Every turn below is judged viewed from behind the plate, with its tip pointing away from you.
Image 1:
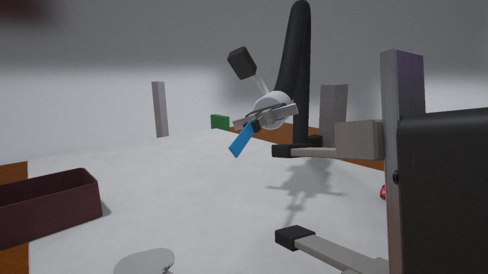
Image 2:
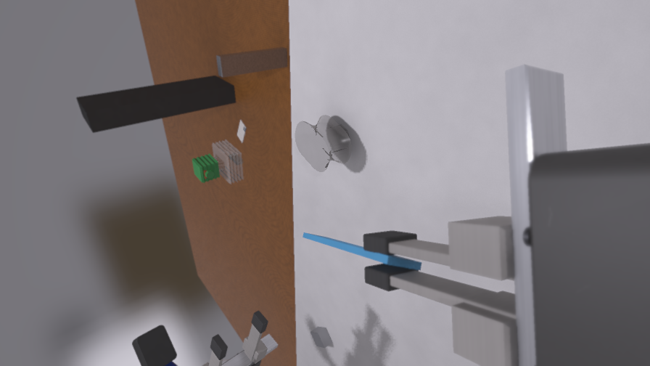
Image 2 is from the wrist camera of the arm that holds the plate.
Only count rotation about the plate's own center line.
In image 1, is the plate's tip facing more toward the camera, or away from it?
Toward

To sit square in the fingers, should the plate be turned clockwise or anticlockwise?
Anticlockwise

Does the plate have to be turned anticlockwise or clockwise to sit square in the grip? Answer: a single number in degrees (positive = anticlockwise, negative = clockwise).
+16
